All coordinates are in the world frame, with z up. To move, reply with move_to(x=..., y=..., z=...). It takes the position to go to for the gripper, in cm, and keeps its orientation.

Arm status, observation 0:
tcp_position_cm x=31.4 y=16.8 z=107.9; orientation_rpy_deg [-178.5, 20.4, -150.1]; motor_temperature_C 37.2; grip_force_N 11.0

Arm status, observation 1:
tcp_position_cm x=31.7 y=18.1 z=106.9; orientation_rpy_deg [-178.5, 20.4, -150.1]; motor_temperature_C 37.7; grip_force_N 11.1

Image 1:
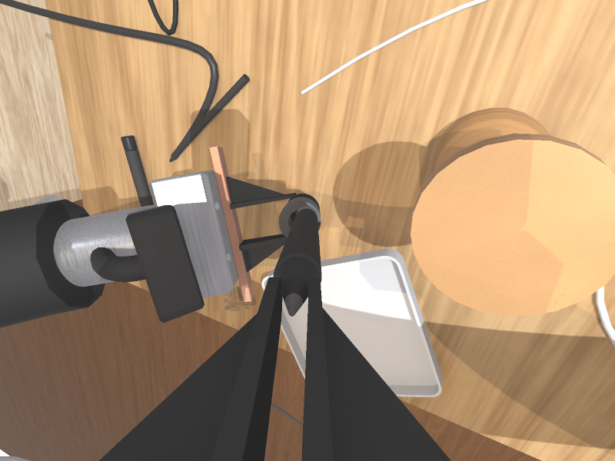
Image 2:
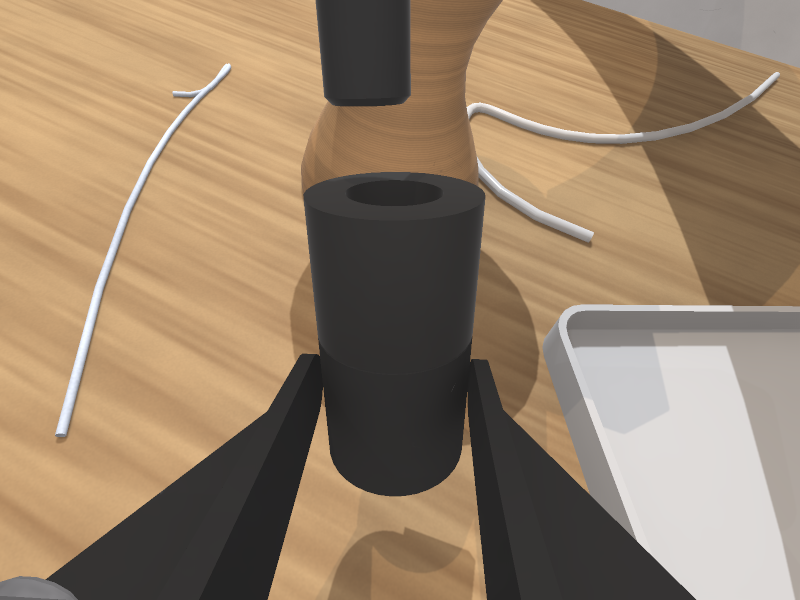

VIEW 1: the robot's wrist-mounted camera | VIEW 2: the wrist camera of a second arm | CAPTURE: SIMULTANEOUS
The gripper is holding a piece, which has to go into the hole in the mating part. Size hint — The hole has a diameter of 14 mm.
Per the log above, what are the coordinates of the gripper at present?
x=31.7 y=18.1 z=106.9
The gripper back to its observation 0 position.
move_to(x=31.4, y=16.8, z=107.9)
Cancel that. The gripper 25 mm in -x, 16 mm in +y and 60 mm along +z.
move_to(x=29.2, y=19.7, z=112.9)
